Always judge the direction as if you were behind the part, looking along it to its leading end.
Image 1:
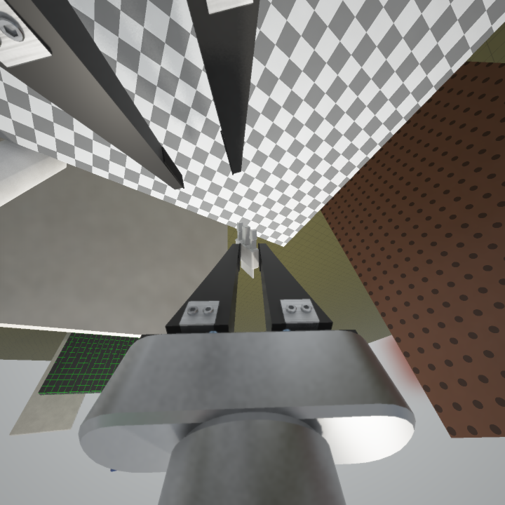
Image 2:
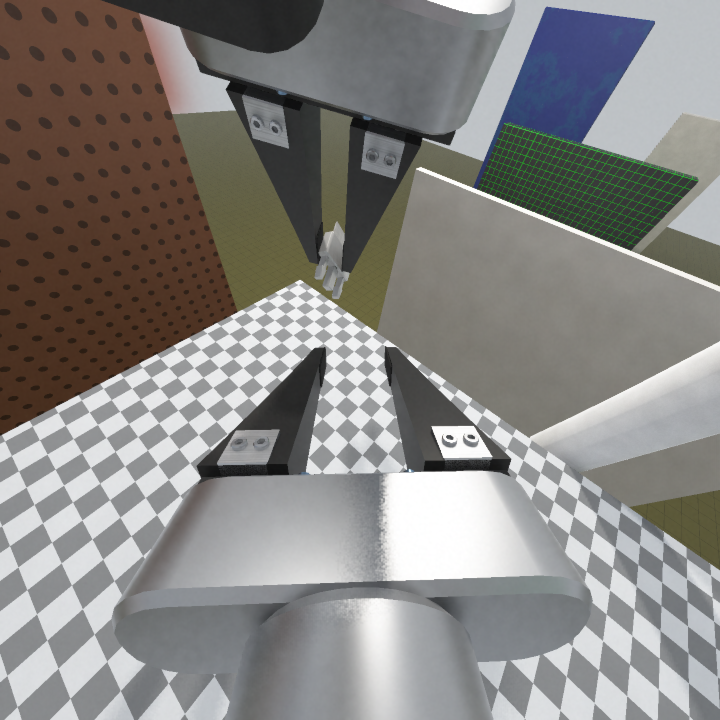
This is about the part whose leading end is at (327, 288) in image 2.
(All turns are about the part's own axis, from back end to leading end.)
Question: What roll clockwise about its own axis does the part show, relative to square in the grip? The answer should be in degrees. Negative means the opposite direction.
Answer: 30
